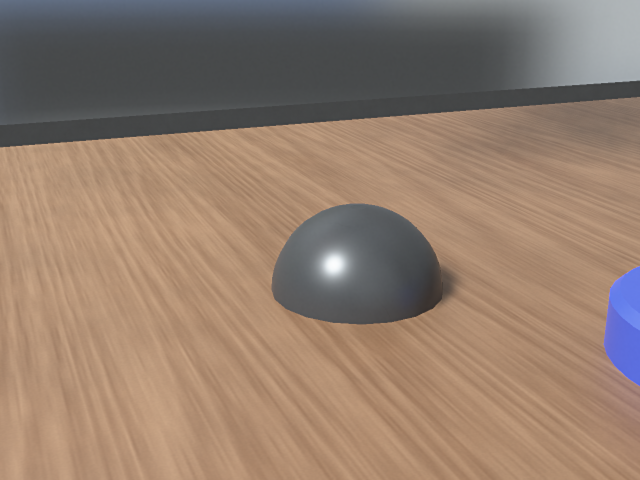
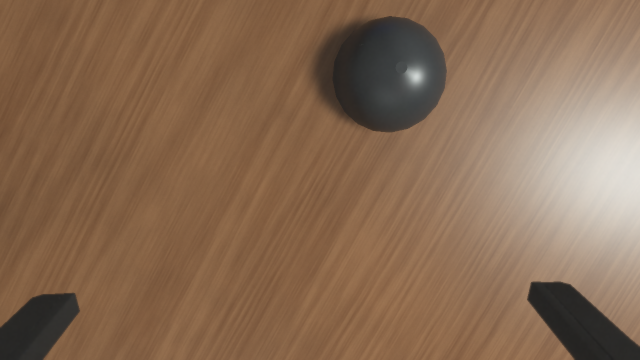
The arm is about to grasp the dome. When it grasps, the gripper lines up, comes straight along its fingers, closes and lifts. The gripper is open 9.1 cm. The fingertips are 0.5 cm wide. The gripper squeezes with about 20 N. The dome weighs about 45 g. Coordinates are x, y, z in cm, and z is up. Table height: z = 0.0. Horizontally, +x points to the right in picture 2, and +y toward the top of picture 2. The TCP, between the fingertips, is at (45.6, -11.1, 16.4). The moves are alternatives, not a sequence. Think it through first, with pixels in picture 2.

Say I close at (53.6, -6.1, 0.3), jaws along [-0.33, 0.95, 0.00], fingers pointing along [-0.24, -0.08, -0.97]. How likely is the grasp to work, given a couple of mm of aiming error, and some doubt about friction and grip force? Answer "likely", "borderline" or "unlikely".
Open fingertips: (418, 27) and (463, 175)
Their height above the table: 0.3 cm
Way in: a finger hits the dome at (420, 24).
Answer: unlikely

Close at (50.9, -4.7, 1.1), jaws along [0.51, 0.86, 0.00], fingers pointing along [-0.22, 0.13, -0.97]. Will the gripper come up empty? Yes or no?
Open fingertips: (358, 146) and (442, 4)
Their height above the table: 1.1 cm
Way in: clear.
The fingers overlap it by 2.2 cm from their tips.
Width at the pads: 6.0 cm
Once gripped, the pads press on it about 25° from head-on.
Weight: about 45 g
Center of mass: (392, 73)
The pads can hold that.
Answer: No

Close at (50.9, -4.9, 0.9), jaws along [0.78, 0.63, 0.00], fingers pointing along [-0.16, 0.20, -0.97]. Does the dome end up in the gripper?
Open fingertips: (337, 130) and (462, 28)
Their height above the table: 0.9 cm
Way in: clear.
The fingers overlap it by 2.3 cm from their tips.
Width at the pads: 6.1 cm
Once gripped, the pads press on it about 25° from head-on.
Weight: about 45 g
Center of mass: (392, 73)
The pads can hold that.
Answer: Yes.
